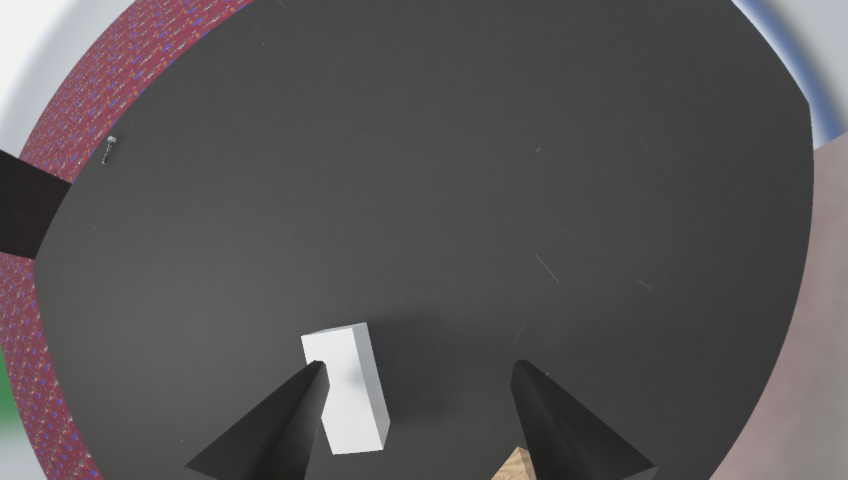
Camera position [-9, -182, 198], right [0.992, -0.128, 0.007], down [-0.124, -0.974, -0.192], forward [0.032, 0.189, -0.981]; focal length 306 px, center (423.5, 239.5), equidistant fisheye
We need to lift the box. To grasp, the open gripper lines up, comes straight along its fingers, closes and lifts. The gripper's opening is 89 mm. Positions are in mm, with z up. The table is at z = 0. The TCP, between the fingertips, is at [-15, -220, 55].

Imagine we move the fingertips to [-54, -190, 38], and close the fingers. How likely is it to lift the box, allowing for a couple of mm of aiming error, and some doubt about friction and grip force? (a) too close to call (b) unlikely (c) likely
c
